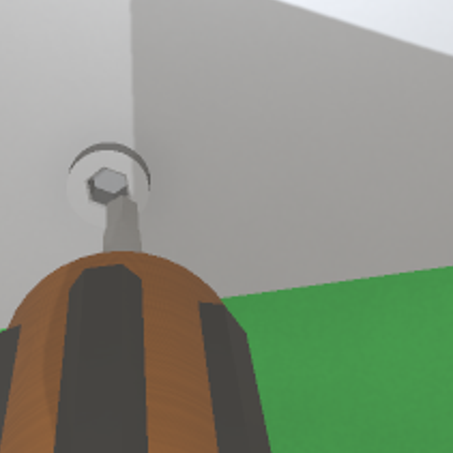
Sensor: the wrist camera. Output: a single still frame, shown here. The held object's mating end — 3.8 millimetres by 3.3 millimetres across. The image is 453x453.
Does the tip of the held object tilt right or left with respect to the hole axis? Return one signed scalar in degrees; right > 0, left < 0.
-3
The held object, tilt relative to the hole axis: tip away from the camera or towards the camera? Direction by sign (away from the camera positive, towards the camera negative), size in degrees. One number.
7
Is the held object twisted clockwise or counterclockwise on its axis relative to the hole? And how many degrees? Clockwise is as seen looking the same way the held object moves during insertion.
10 degrees clockwise
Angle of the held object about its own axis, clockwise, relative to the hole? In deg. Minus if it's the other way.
10
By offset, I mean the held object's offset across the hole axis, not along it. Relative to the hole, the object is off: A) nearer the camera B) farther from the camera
A
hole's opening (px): [107, 189]
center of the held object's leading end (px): [122, 211]
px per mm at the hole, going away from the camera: 8.4
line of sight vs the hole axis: 22 degrees
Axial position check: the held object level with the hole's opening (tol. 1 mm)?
no
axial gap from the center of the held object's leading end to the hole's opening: 0.0075 m
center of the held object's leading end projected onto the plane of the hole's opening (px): [126, 186]
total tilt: 8 degrees
